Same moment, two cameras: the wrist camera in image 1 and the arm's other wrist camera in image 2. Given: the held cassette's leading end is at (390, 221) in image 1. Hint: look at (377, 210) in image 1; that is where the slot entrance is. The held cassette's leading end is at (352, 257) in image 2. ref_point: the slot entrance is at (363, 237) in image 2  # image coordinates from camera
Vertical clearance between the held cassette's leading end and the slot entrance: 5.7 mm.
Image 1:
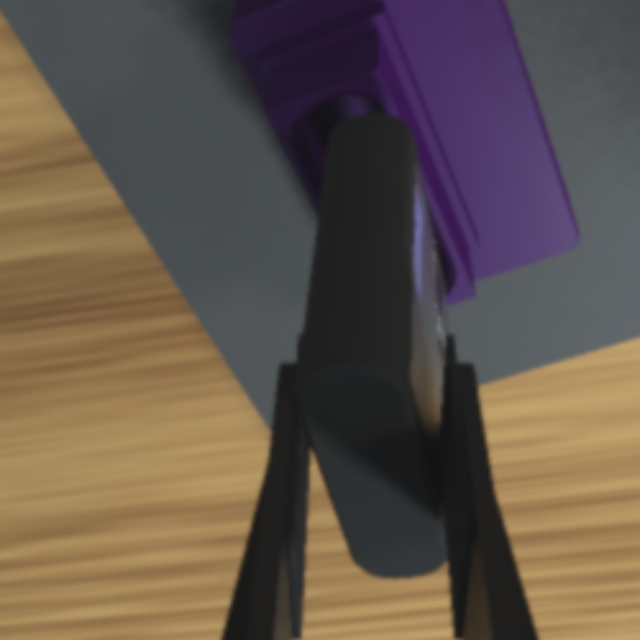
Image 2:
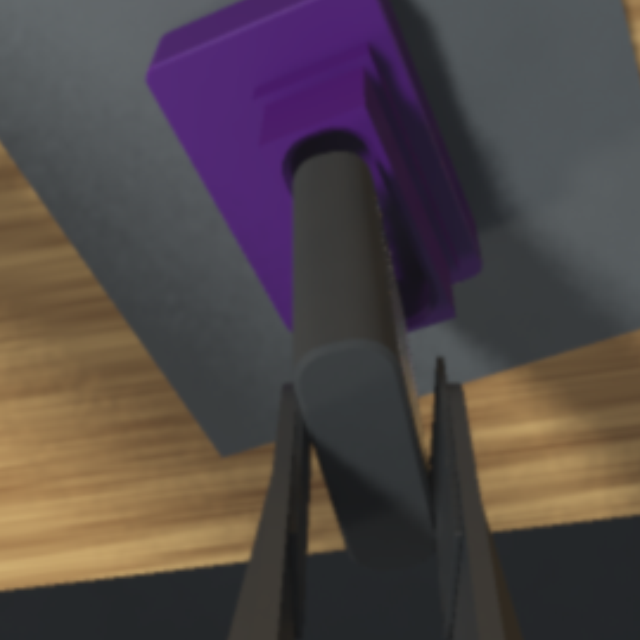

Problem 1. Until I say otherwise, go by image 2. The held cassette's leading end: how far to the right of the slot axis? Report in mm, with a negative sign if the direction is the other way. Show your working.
Leading end at (352, 257), slot at (363, 237)
Gap along the axis ≈ 5.7 mm
Pushed straight in, it lands at (352, 242)
Its miss has a component of 11.6 px to the left
Scale that way ≈ 4.75 px/mm
Offset = 11.6 / 4.75 = 2.4 mm
=> -2.4
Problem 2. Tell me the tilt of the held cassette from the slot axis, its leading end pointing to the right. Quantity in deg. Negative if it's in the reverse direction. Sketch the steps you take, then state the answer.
Leading end at (352, 257)
50 mm back along its center line: (366, 405)
If it were straight, that would be at (351, 419)
The difference has a component of 14.6 px to the right
At about 5.98 px/mm, that's 14.6 / 5.98 = 2.4 mm
Its rear end leans asin(2.4 / 50) = 3° that way, so its leading end points to the left
=> -3
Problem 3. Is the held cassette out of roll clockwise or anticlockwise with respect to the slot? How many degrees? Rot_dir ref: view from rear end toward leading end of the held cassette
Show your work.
Across its leading end, its midline runs from (319, 264) to (384, 250)
Matched to the slot, that would run from (321, 269) to (383, 245)
So it's rolled about 10° clockwise
=> 10° clockwise
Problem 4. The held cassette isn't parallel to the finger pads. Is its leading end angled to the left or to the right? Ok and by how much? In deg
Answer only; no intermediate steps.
3° left
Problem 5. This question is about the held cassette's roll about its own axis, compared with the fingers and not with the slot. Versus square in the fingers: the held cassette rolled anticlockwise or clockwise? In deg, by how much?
12° anticlockwise
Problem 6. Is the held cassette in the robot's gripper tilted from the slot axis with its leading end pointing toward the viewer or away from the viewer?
away
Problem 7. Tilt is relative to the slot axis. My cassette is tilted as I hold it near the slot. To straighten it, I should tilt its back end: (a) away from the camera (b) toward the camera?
a
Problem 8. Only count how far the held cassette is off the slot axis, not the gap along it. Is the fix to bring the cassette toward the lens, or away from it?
Toward the lens, 1.1 mm.
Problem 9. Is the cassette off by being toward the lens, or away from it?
Away from the lens, 1.1 mm.
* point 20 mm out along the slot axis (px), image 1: (378, 269)
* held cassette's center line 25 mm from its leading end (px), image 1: (386, 305)
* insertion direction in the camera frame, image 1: [0.00, -0.65, 0.76]
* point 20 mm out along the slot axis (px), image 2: (364, 292)
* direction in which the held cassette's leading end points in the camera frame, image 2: [-0.05, -0.60, 0.80]
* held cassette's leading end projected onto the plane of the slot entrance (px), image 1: (389, 205)
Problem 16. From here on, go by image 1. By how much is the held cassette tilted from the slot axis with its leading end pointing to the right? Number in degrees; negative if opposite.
3
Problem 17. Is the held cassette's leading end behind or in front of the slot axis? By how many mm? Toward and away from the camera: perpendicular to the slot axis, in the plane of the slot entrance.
1.1 mm in front
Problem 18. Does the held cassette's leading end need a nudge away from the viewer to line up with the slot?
yes
